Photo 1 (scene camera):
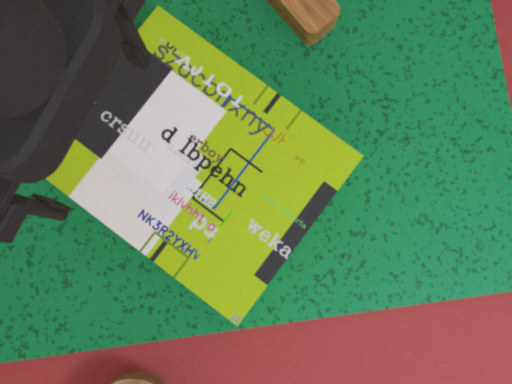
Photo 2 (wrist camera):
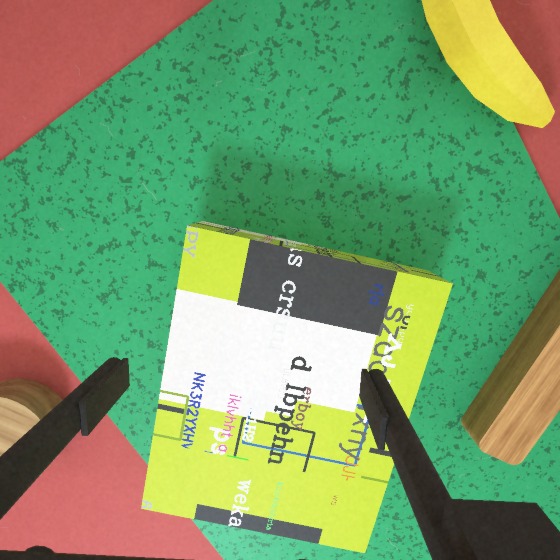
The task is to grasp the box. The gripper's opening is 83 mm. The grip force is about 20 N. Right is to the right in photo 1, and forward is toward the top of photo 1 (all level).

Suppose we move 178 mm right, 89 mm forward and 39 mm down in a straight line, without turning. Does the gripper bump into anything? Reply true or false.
false
